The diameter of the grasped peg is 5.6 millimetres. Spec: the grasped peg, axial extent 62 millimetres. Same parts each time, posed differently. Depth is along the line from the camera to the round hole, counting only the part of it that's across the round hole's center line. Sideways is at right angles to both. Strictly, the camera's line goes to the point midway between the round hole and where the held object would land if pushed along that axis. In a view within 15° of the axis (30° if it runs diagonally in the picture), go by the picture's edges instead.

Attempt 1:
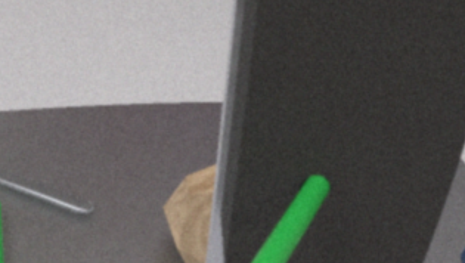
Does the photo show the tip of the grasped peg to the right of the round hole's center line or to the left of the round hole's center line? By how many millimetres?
Right, 0.9 mm

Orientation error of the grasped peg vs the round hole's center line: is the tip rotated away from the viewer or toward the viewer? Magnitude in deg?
Away, 12°

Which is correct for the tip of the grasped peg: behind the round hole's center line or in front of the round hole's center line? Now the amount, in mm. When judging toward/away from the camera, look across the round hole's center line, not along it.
In front, 2.1 mm

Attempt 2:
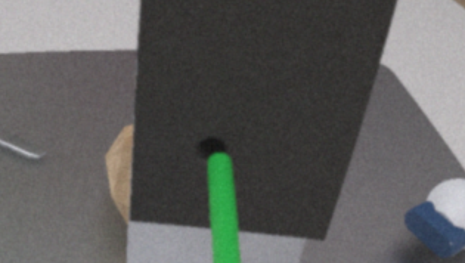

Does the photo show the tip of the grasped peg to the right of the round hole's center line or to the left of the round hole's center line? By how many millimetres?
Right, 1.9 mm

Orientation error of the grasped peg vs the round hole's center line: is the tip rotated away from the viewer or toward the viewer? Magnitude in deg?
Away, 3°

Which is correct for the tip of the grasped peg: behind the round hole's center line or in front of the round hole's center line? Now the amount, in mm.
In front, 1.1 mm

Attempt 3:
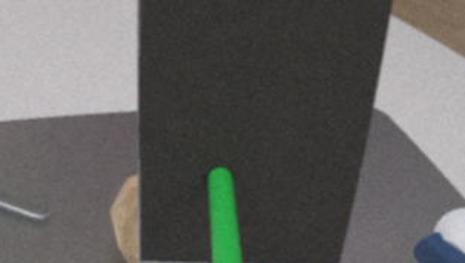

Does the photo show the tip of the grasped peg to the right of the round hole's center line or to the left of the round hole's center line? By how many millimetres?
Right, 0.4 mm

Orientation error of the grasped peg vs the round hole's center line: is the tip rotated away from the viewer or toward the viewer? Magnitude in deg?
Away, 2°

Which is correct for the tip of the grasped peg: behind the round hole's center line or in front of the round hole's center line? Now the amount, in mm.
In front, 2.0 mm

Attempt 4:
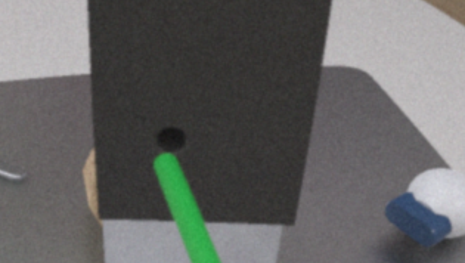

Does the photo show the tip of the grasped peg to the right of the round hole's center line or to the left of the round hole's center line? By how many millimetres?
Left, 1.1 mm

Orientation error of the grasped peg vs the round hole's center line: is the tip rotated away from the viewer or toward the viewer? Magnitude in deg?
0°

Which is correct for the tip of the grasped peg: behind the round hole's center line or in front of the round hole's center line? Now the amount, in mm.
In front, 0.8 mm

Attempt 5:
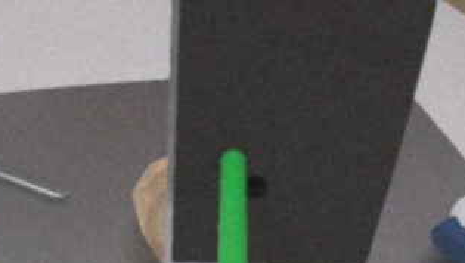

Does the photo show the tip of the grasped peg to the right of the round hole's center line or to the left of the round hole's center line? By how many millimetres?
Left, 3.8 mm

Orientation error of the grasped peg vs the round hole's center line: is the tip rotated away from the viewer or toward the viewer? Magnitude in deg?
Away, 1°

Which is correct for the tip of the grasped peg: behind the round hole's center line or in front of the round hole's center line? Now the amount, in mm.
In front, 10.0 mm

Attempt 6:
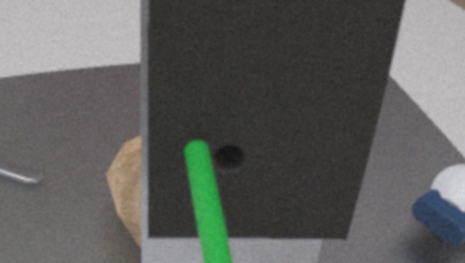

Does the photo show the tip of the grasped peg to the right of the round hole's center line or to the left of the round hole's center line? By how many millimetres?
Left, 7.3 mm

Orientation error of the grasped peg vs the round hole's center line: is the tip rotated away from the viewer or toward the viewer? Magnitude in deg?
Toward, 3°

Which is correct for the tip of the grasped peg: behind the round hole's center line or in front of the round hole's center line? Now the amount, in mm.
In front, 5.1 mm

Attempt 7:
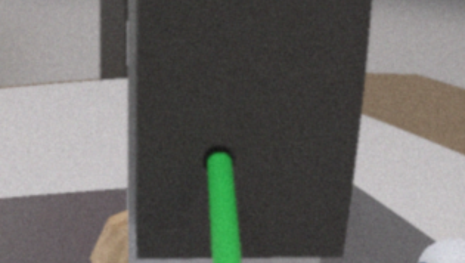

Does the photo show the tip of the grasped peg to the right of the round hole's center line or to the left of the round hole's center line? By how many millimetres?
Right, 0.1 mm

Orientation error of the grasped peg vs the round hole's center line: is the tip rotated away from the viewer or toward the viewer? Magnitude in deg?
Toward, 13°

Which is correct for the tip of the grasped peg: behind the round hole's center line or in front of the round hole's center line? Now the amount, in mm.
In front, 0.1 mm

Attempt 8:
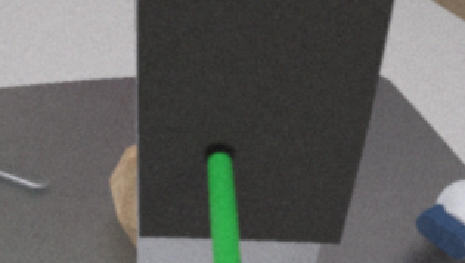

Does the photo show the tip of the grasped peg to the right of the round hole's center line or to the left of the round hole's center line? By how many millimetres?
0.0 mm

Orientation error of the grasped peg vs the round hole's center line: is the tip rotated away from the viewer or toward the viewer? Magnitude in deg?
0°

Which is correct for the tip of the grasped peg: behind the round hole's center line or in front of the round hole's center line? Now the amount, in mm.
0.0 mm
